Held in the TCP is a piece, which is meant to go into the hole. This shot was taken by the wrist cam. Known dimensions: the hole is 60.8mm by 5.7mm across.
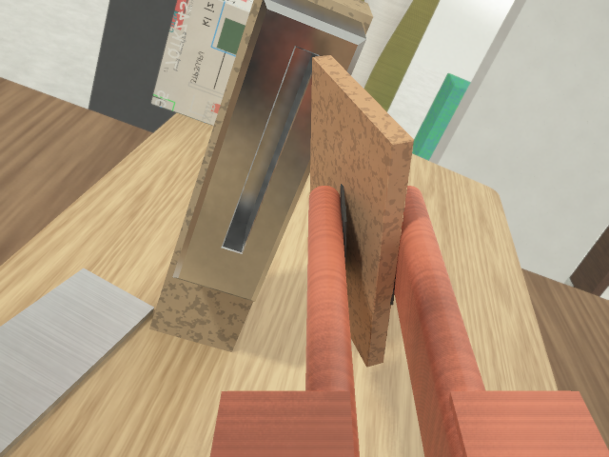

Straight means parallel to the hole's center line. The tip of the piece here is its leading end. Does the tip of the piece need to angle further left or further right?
Further right
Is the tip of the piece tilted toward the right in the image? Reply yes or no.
no
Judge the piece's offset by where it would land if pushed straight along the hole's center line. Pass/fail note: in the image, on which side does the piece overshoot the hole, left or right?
Right
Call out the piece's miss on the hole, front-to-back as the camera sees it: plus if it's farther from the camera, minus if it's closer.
-1.7 mm
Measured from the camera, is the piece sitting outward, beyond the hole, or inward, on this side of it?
Inward
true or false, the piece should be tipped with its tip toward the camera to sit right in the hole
false
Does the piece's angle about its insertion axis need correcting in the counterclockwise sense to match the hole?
No.
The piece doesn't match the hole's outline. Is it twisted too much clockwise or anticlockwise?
anticlockwise
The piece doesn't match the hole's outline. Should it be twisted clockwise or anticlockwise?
clockwise
